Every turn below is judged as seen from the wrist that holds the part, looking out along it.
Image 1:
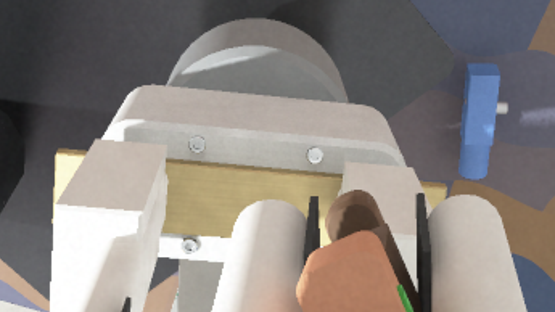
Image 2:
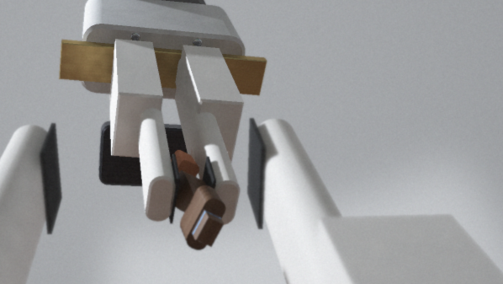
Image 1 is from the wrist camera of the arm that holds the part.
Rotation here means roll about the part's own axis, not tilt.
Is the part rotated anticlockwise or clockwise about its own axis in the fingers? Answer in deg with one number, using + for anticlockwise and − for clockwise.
22
